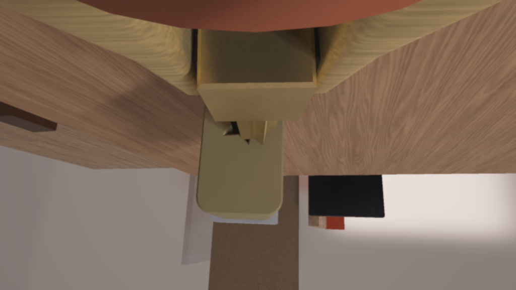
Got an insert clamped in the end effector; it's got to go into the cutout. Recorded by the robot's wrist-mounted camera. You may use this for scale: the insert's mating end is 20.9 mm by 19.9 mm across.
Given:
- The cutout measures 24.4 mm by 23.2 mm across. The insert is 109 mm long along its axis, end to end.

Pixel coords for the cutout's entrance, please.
(242, 123)
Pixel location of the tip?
(256, 129)
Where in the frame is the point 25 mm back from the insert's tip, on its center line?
(256, 118)
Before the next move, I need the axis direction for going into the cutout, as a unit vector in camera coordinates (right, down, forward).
[0.00, 0.27, 0.96]
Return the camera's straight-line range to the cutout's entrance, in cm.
19.0 cm
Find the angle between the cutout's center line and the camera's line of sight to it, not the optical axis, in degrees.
19.9
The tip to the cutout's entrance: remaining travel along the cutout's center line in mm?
6.7 mm
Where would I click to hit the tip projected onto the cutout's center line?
(241, 119)
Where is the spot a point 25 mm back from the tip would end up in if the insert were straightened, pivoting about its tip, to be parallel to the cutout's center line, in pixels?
(256, 113)
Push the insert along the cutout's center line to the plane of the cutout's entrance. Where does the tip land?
(256, 132)
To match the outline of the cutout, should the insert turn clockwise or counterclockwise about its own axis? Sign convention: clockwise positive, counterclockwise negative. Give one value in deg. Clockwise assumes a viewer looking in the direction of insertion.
+3.1
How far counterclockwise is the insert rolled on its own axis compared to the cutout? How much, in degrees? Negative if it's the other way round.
+3.1
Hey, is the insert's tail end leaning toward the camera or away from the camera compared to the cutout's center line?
Toward
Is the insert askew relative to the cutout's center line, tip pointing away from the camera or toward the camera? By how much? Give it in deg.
6.2° away
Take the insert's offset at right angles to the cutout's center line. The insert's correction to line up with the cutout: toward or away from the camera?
Away
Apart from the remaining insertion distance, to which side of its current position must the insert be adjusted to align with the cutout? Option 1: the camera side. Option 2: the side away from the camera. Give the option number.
2
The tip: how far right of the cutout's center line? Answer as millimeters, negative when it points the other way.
+8.3
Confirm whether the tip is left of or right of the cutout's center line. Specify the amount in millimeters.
8.3 mm right
